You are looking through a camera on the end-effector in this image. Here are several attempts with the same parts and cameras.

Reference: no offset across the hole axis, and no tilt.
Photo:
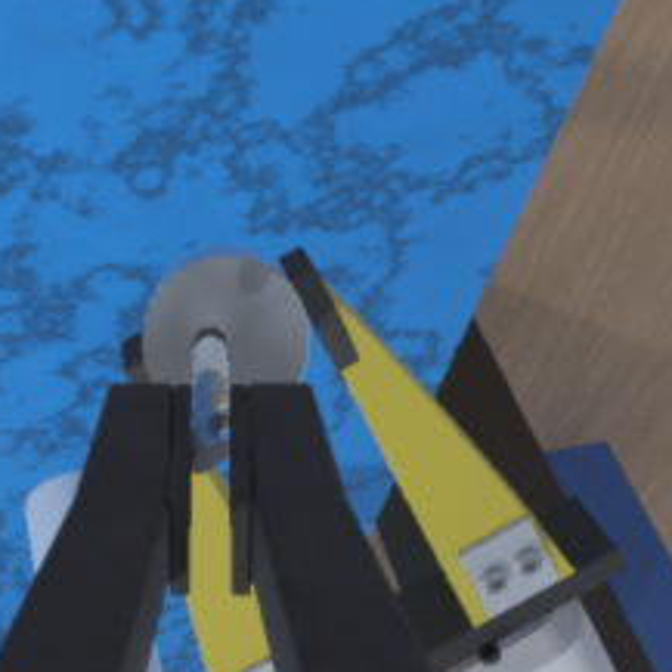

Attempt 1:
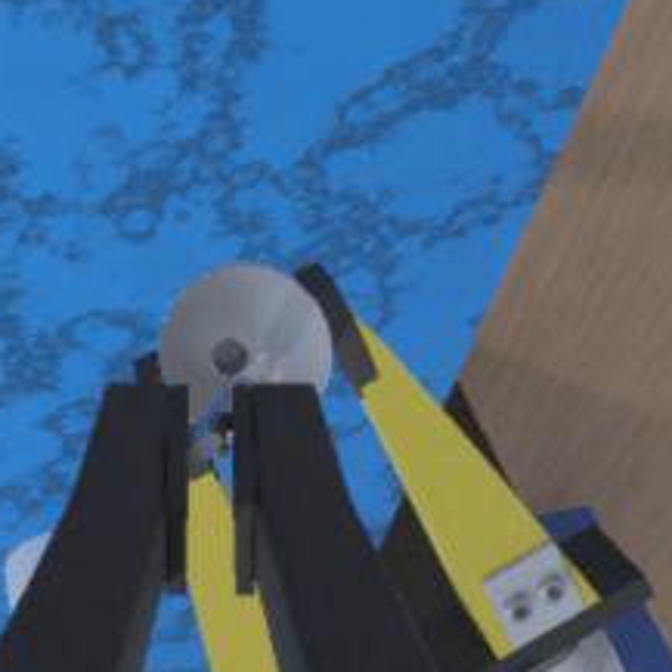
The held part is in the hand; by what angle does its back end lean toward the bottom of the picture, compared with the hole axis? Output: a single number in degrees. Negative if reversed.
0
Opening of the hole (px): (229,357)
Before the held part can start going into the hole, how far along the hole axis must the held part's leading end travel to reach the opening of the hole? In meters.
Hard to tell from nearly end-on: probably 0.0000 to 0.0080 m. A look from the side would settle it.

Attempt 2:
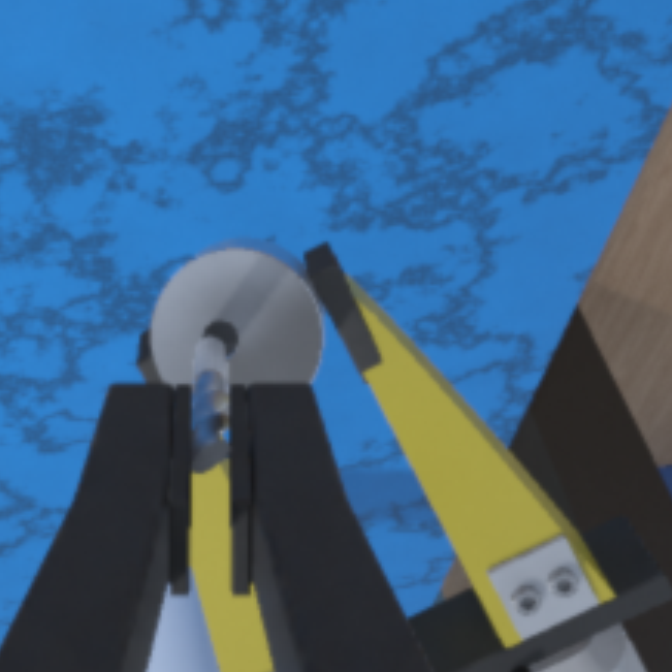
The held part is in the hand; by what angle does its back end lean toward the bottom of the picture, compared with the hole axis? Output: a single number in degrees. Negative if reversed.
0
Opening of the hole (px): (219,339)
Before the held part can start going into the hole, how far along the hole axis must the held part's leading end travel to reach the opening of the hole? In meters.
Hard to tell from nearly end-on: probably 0.0000 to 0.0050 m. A look from the side would settle it.

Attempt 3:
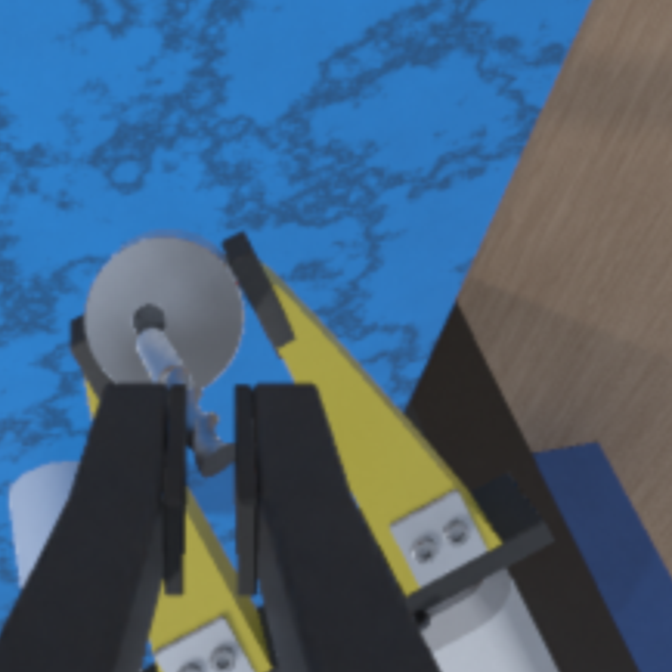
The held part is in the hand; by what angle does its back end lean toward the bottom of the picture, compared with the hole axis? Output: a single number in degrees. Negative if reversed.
+2
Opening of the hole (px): (149,321)
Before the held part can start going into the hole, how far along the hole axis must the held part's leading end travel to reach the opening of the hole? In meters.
Hard to tell from nearly end-on: probably 0.0000 to 0.0250 m. A look from the side would settle it.

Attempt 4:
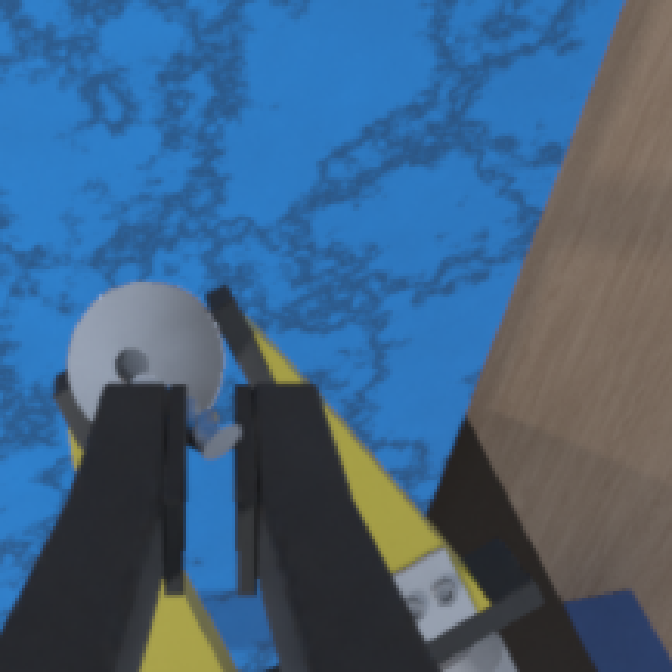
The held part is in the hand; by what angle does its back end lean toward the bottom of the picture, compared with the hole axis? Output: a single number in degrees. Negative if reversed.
0
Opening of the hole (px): (130,364)
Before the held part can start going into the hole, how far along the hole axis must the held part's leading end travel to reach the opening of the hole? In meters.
Hard to tell from nearly end-on: probably 0.0050 to 0.0300 m. A look from the side would settle it.

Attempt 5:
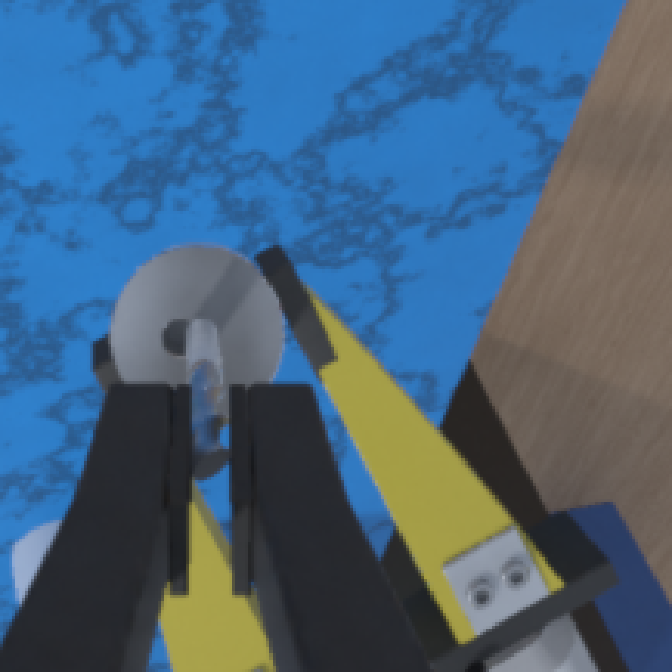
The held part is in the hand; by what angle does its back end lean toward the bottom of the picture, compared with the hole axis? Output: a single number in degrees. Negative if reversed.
+6
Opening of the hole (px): (180,337)
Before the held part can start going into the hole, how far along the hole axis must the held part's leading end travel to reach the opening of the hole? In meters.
Hard to tell from nearly end-on: probably 0.0000 to 0.0050 m. A look from the side would settle it.
